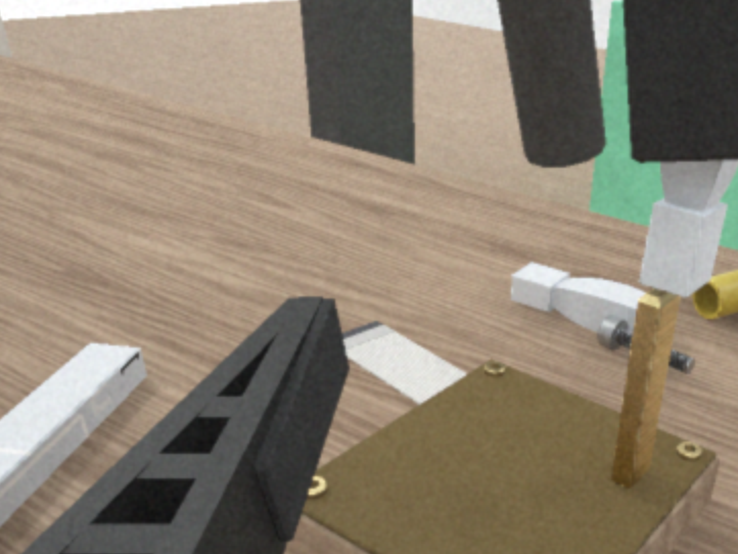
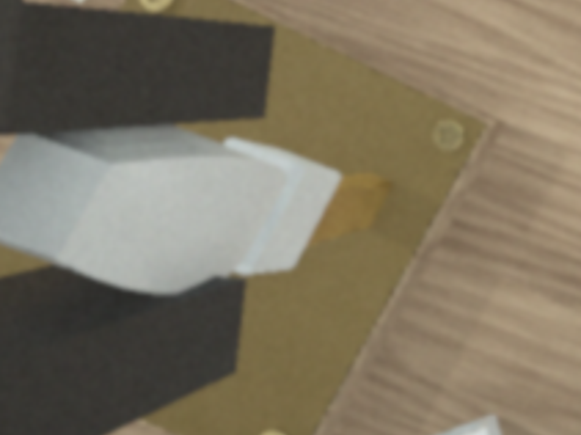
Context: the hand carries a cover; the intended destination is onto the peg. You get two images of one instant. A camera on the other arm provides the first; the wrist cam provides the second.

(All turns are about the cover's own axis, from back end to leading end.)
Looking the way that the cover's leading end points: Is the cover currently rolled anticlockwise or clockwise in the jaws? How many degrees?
clockwise, 18 deg
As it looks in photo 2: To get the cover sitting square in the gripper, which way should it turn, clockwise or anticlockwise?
anticlockwise
